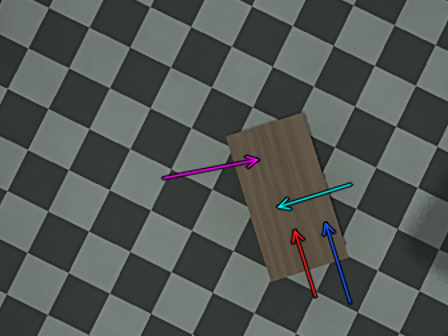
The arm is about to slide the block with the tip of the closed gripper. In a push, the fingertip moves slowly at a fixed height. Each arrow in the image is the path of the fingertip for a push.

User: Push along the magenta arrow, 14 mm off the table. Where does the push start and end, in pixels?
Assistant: From (163, 178) to (257, 159)

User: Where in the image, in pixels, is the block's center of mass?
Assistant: (285, 196)

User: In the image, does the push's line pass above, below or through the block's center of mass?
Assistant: Above it

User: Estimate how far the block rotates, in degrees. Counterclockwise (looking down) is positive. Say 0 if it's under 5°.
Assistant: -25
